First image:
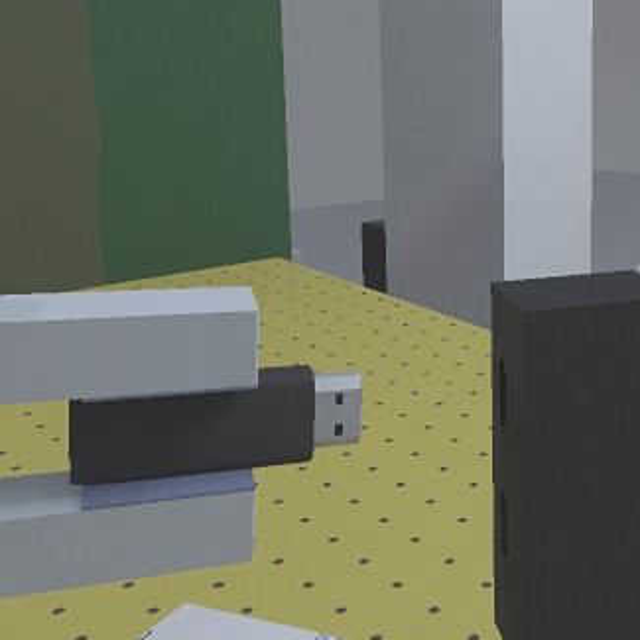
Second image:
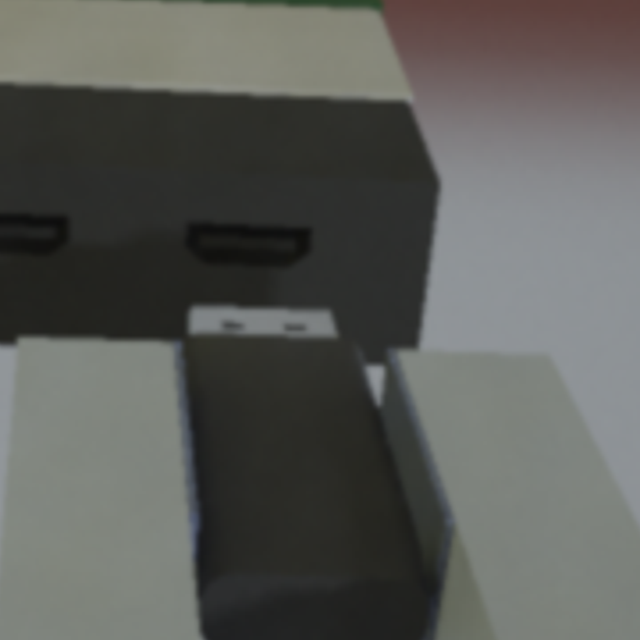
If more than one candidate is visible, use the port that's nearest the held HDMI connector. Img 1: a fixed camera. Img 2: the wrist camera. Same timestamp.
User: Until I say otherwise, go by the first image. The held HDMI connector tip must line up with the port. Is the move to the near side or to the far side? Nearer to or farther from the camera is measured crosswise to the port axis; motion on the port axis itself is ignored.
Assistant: near side
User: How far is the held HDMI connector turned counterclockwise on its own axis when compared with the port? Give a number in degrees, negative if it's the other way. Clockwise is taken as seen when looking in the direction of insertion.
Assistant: 0
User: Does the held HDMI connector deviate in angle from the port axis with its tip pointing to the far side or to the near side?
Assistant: far side
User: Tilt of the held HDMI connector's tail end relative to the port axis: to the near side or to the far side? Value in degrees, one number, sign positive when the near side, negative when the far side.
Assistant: +2
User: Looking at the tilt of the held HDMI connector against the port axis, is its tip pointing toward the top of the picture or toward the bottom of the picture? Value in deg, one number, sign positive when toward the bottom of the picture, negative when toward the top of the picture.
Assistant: +2
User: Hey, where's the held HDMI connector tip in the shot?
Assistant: (360, 408)
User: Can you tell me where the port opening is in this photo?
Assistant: (502, 394)
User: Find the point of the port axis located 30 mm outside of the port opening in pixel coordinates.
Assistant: (351, 414)
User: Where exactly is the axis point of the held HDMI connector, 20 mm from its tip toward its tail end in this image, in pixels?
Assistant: (250, 418)
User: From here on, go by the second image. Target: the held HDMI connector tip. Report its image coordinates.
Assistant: (258, 328)
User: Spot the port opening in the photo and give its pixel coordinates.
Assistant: (247, 245)
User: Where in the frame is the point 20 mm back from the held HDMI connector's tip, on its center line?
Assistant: (277, 425)
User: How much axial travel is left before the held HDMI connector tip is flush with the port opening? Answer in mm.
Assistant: 28.1 mm
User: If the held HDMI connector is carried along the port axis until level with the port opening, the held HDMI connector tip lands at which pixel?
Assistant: (250, 228)
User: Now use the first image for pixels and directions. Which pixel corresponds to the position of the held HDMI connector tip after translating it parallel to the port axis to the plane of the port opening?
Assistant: (500, 389)
